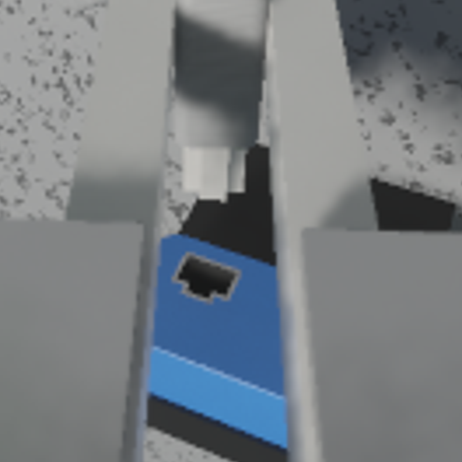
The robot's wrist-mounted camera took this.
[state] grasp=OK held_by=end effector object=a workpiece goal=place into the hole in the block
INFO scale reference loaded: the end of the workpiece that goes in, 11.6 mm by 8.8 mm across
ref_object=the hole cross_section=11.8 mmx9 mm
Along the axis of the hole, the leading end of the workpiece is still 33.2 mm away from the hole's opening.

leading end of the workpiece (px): (213, 180)
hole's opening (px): (206, 275)
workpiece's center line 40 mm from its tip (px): (221, 14)
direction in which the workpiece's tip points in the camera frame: [-0.03, 0.83, 0.56]
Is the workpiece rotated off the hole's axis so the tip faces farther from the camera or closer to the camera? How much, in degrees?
0°
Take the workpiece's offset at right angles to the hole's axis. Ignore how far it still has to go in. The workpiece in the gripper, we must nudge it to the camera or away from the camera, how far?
Away from the camera, 3.1 mm.
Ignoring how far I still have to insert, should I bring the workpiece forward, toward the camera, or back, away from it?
I should bring it back.
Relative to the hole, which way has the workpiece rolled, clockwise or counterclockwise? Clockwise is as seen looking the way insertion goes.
counterclockwise
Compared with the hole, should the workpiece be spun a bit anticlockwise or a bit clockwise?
clockwise
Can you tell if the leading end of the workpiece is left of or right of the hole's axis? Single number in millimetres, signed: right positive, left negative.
0.4
